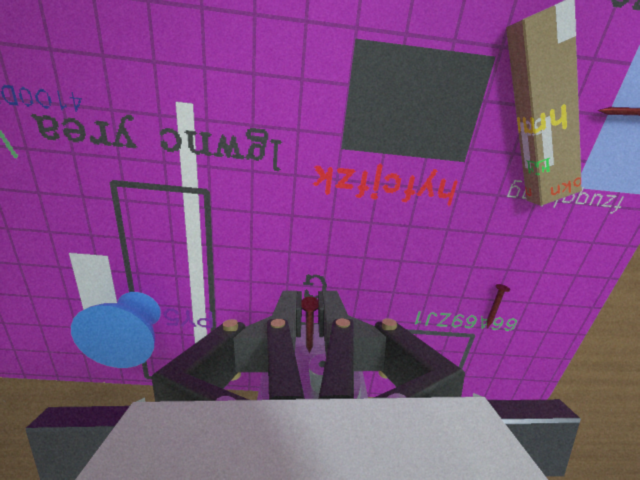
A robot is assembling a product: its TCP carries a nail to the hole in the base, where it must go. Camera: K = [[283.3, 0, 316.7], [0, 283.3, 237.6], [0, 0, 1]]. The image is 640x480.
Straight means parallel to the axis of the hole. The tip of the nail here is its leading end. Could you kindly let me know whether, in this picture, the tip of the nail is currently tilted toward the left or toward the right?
The tip is tilted toward the left.
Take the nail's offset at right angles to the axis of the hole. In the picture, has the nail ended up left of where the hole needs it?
Yes
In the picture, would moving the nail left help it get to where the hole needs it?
No
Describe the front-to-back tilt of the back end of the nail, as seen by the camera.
Leaning toward the camera
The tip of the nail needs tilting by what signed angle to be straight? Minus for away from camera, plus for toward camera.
+9°
